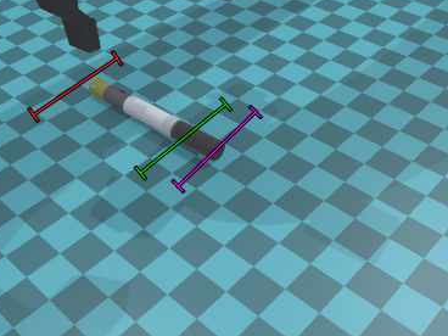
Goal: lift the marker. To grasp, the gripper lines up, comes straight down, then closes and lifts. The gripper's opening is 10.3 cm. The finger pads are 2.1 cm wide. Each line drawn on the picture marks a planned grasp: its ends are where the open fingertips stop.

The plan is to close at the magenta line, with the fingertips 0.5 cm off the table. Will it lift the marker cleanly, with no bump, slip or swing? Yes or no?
Yes
